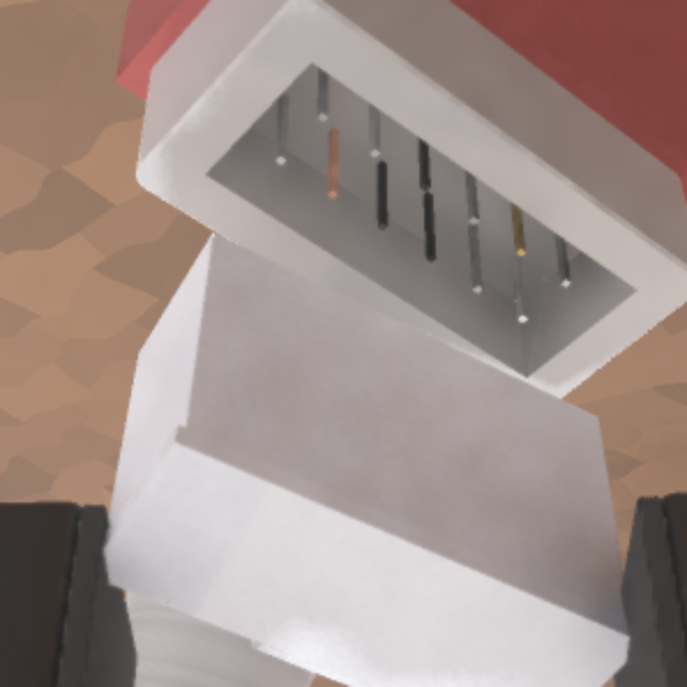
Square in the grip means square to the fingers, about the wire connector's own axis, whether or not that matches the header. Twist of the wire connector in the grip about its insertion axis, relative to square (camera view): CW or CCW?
CW
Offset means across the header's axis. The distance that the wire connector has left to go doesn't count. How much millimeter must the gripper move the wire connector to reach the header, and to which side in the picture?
6 mm to the right
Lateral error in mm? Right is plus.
-6 mm
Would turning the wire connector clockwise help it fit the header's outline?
Yes.
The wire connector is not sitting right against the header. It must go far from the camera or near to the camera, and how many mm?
Near to the camera, by 6 mm.
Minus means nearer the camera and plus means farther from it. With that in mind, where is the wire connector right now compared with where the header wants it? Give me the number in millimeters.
+6 mm
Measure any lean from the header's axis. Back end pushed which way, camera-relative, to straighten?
Away from the camera.
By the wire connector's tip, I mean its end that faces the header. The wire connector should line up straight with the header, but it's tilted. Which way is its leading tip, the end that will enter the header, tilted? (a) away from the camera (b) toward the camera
a
